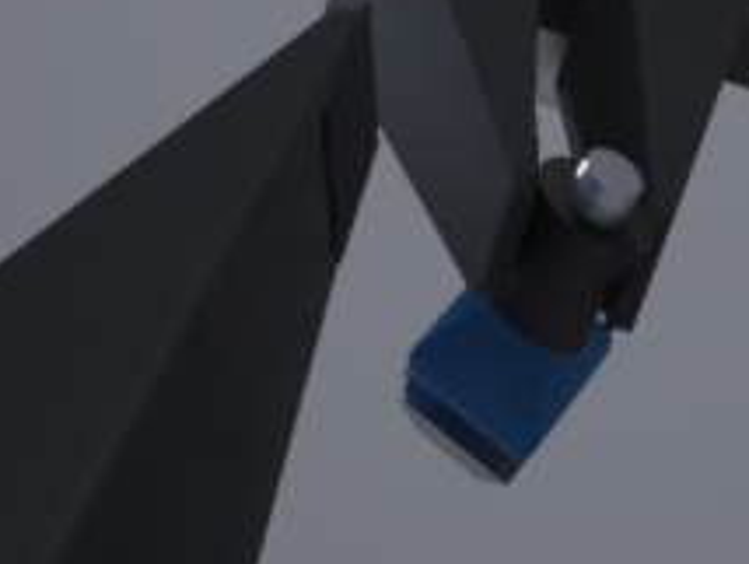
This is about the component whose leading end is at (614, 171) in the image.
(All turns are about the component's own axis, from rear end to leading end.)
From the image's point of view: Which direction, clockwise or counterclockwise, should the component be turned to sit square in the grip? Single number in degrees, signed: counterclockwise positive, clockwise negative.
27

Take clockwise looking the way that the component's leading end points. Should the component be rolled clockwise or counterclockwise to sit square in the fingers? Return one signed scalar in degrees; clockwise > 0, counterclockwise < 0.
27

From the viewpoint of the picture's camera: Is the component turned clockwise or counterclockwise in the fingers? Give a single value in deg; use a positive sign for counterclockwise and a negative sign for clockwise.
-27
